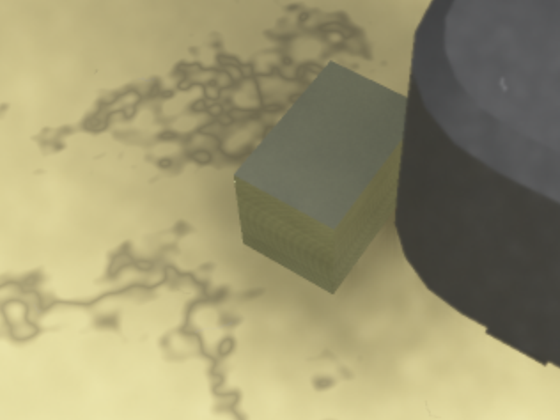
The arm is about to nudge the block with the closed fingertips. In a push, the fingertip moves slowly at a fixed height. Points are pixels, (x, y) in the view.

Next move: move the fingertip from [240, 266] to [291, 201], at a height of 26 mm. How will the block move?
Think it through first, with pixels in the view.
In the view, it goes mostly up.
The center of mass is at [331, 177]. Projected to the push's height, it's at [332, 151].
The push's line passes through the center of mass.
Pushing up, through the center of mass, slides it with almost no turn.
Answer: It slides along with almost no turn.
